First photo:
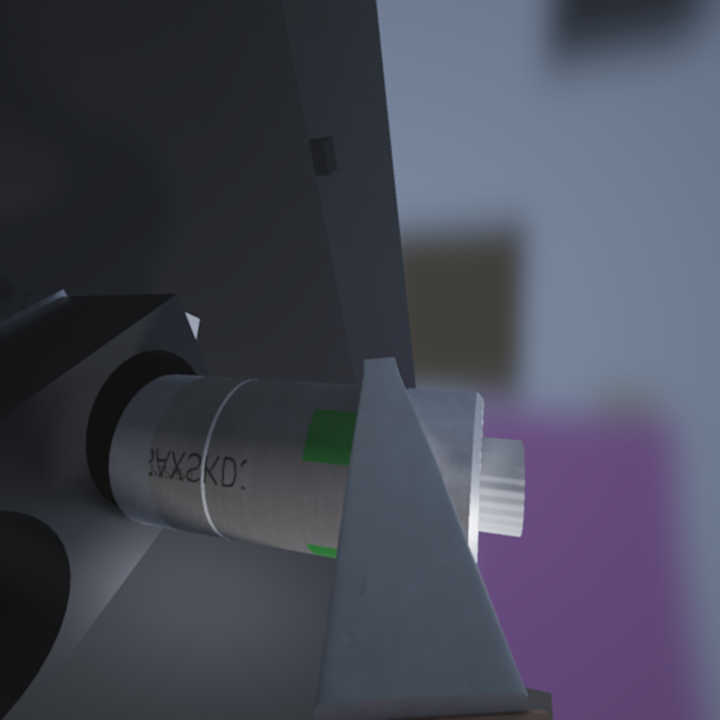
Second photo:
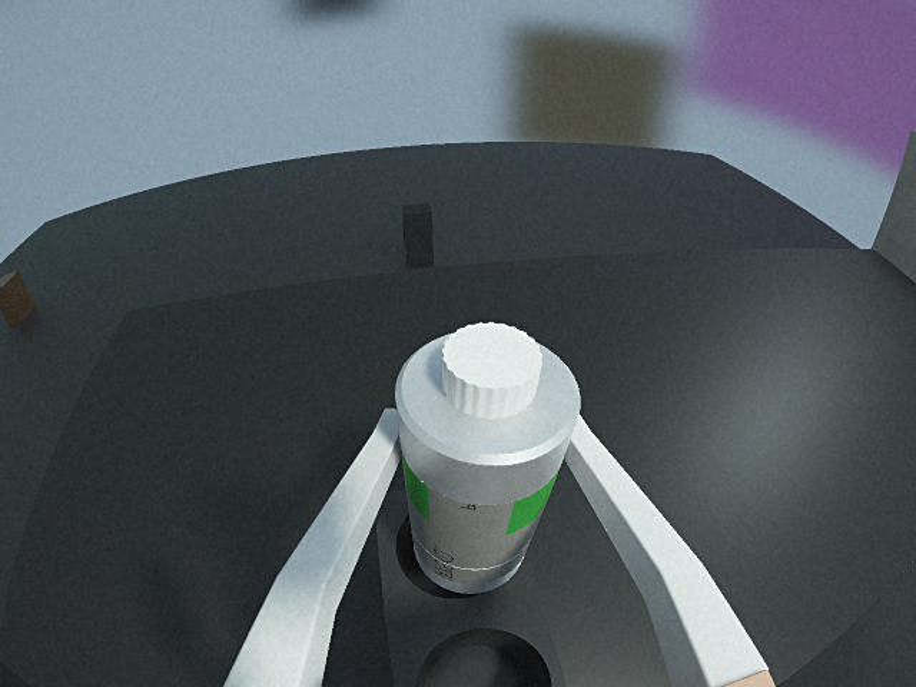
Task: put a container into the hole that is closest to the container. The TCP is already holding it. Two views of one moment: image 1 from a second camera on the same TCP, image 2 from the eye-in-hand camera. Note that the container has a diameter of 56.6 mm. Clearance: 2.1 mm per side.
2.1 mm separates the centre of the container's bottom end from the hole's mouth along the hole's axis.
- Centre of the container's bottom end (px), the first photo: (165, 446)
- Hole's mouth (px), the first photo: (156, 428)
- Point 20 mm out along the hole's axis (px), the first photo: (200, 432)
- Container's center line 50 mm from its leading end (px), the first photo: (281, 460)
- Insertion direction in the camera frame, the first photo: [-0.95, -0.02, 0.31]
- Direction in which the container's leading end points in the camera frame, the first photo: [-0.96, -0.04, 0.28]
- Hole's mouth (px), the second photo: (454, 544)
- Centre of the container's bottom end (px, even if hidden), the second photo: (469, 543)
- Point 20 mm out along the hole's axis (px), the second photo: (454, 529)
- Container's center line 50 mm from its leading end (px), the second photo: (475, 497)
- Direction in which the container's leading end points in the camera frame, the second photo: [-0.02, 0.78, 0.62]
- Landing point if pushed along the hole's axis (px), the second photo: (469, 545)
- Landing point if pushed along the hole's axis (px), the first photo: (160, 446)
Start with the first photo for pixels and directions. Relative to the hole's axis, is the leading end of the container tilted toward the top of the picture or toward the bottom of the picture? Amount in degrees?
0 deg
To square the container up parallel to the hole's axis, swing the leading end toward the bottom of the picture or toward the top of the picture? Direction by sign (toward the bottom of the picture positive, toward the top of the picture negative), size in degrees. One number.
0
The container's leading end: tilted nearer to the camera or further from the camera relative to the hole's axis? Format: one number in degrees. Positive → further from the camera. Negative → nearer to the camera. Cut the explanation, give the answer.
-2
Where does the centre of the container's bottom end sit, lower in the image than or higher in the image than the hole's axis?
Lower
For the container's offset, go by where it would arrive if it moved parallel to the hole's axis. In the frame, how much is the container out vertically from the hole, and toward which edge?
6.6 mm, toward the bottom edge
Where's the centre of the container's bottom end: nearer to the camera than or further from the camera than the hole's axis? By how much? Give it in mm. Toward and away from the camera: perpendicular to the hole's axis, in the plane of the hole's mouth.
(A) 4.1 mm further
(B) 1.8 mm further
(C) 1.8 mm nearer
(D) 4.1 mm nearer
A
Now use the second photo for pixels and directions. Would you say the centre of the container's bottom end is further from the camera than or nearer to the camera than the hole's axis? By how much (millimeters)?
Nearer, 0.3 mm
